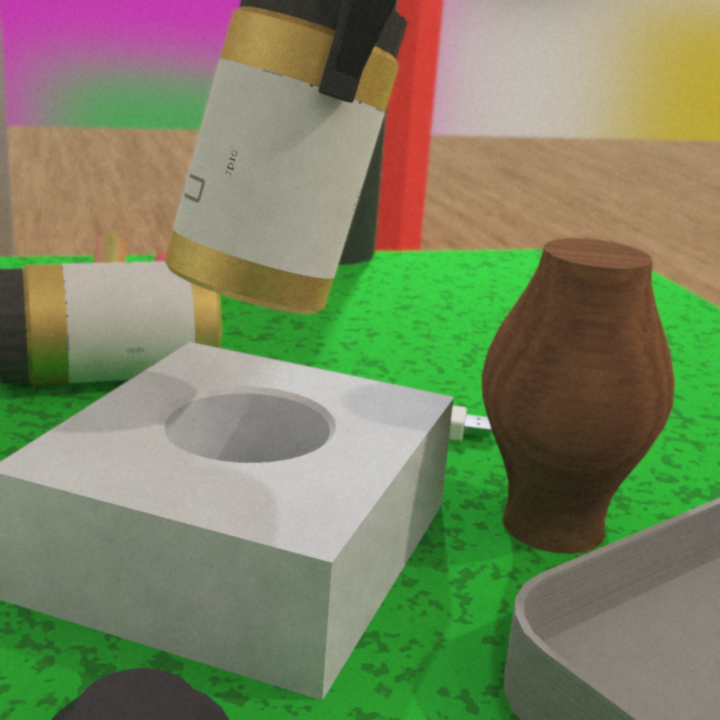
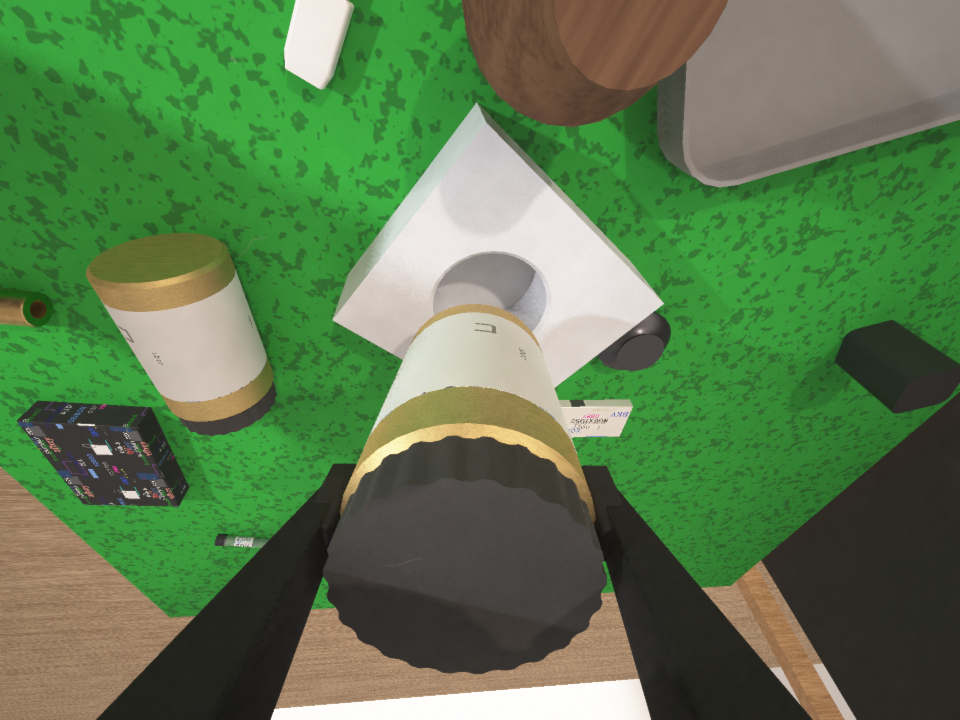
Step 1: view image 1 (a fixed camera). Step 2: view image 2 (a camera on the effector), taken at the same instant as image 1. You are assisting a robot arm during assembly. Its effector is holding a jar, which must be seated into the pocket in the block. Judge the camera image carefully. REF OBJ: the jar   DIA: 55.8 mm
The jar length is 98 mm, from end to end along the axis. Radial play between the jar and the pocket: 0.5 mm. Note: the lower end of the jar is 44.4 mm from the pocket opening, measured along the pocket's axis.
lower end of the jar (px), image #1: x=243, y=288
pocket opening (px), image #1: x=248, y=421
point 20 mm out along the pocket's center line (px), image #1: x=249, y=368
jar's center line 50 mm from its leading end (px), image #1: x=286, y=144
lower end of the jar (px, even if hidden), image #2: x=474, y=368
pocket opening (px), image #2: x=490, y=308
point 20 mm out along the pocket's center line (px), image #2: x=494, y=332
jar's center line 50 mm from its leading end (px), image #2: x=471, y=439
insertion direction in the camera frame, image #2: [-0.08, -0.64, 0.76]
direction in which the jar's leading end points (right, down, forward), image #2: [0.01, -0.40, 0.91]
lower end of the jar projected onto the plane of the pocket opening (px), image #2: x=468, y=308
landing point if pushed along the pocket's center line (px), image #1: x=240, y=408
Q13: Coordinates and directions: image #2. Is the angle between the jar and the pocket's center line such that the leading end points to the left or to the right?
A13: right
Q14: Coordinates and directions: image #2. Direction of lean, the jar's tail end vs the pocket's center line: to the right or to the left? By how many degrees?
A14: left, 3°
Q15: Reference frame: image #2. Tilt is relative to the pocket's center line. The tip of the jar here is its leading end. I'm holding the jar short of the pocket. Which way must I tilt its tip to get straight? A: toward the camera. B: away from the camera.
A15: A
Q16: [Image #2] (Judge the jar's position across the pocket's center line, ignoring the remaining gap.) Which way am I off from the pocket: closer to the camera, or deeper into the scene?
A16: Closer to the camera.
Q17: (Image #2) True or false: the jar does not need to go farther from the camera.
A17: False
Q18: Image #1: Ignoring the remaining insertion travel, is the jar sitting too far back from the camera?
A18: Yes.
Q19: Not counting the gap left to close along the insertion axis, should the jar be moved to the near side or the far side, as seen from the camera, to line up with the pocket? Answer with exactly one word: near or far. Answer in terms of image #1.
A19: near
